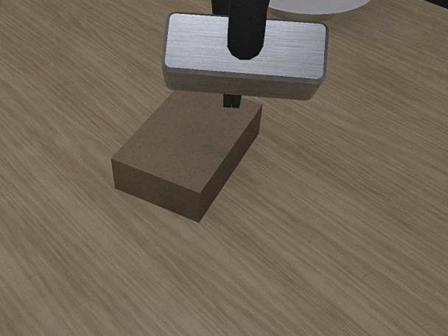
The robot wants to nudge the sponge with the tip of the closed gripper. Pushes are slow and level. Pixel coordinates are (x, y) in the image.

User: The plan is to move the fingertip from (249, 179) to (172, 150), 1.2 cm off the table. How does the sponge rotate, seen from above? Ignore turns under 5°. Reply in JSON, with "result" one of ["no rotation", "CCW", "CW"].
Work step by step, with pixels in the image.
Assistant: In the image, it goes mostly left.
The center of mass is at (190, 145).
The push's line passes below the center of mass.
Pushing left, below the center of mass, turns it clockwise.
Answer: {"result": "CW"}
